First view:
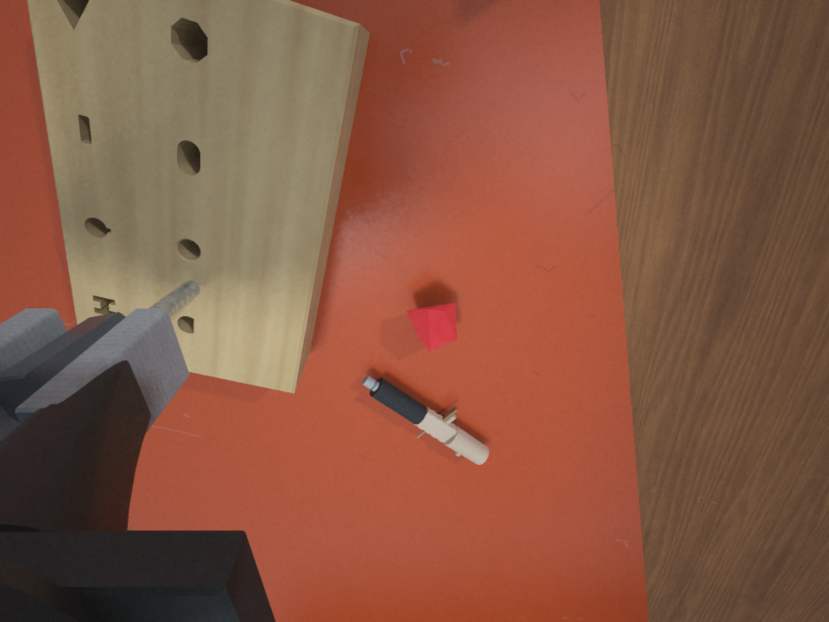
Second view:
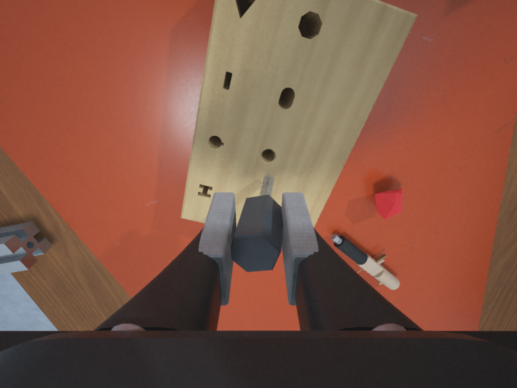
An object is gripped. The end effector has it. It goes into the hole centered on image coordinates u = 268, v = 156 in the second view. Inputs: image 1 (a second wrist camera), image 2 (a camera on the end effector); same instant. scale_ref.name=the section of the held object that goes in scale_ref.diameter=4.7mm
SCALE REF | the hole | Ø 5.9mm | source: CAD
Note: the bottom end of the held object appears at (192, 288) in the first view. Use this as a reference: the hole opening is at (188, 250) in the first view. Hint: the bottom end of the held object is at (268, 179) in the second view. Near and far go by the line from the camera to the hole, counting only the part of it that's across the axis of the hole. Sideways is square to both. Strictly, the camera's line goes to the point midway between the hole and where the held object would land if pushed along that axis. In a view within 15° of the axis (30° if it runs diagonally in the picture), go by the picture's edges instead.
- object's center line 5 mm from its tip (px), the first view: (180, 296)
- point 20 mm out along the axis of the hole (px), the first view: (145, 284)
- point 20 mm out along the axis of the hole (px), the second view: (270, 177)
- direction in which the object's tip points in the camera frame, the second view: [0.13, -0.50, 0.86]
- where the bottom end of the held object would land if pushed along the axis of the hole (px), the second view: (268, 175)
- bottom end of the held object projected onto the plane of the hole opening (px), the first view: (198, 281)
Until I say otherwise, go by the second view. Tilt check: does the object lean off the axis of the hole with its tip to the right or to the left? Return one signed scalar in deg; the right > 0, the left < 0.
7
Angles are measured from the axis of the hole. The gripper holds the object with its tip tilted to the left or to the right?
The tip is tilted to the right.
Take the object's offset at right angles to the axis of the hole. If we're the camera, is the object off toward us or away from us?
away from us
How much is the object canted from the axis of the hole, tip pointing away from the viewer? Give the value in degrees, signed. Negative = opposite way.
1
